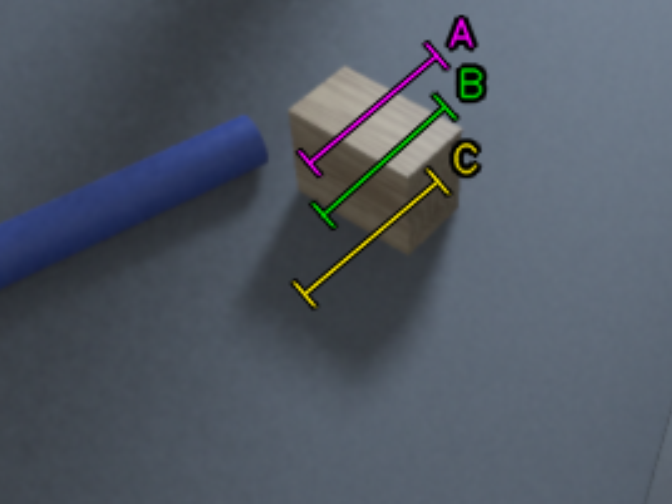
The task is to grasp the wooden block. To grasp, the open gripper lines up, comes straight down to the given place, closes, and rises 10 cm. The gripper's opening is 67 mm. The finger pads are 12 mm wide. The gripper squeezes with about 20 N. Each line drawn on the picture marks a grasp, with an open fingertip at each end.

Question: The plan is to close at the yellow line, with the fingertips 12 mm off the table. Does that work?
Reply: No.
